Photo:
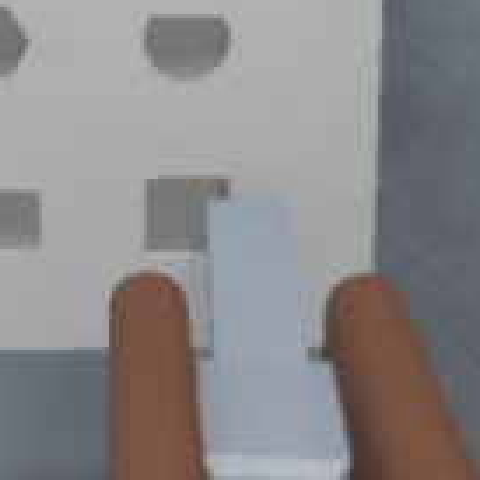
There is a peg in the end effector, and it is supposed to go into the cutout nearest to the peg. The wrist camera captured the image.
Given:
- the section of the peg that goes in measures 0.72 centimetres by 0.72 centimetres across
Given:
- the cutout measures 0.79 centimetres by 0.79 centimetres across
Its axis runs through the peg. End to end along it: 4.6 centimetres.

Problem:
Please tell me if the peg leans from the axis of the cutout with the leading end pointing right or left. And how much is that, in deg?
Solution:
right, 3°
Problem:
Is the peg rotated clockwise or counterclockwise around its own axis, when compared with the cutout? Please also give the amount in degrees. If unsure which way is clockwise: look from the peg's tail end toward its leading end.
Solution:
clockwise, 1°
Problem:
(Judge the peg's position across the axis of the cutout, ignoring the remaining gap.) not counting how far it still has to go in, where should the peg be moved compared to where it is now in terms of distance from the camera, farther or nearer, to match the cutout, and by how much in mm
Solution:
nearer, 2.0 mm
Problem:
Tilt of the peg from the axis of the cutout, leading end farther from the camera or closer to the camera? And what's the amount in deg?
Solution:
farther, 1°
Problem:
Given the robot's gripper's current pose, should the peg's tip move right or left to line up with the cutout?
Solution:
left
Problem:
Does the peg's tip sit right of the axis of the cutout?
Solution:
yes
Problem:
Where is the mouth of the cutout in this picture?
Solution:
[186, 217]
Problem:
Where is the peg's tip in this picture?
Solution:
[243, 234]
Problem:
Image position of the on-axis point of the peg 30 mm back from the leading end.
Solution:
[260, 403]
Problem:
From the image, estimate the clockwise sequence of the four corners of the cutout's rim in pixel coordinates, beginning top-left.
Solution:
[146, 181], [226, 180], [226, 253], [147, 254]
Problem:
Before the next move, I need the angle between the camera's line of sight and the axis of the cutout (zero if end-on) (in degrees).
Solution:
26°
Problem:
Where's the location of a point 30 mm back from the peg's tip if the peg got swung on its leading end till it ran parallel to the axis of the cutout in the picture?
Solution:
[283, 407]
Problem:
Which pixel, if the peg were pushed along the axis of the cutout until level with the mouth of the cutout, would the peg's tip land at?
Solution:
[242, 226]
